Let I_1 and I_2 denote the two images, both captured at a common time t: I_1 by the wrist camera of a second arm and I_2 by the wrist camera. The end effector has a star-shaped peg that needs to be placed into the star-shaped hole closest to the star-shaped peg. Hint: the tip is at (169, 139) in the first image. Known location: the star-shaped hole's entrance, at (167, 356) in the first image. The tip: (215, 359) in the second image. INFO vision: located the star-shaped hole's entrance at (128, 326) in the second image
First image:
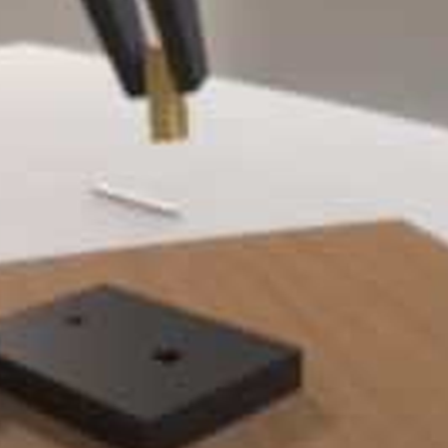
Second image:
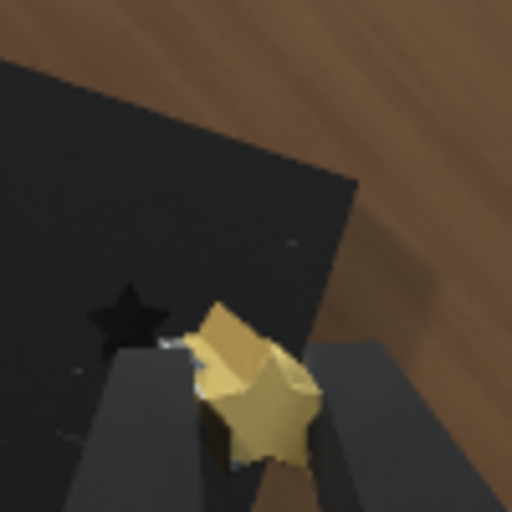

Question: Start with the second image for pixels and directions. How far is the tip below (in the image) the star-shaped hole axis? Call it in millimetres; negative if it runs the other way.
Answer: -4
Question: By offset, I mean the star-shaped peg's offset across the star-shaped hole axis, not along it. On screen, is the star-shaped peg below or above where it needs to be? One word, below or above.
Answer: above
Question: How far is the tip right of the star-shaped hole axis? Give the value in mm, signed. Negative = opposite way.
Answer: 1
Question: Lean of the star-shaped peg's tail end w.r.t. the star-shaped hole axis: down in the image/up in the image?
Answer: down
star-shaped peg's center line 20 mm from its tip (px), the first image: (164, 65)
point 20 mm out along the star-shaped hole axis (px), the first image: (164, 289)
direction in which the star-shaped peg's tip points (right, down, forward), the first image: [0.04, 0.90, 0.43]
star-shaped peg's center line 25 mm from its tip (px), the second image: (269, 417)
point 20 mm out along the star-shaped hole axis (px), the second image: (147, 343)
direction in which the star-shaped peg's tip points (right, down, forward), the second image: [-0.12, 0.01, 0.99]
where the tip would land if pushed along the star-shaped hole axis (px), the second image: (135, 301)
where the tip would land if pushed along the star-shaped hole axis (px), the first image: (176, 352)
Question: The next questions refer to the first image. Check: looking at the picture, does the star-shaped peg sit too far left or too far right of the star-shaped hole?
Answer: Too far right
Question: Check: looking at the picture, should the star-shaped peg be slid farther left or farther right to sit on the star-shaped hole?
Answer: Farther left
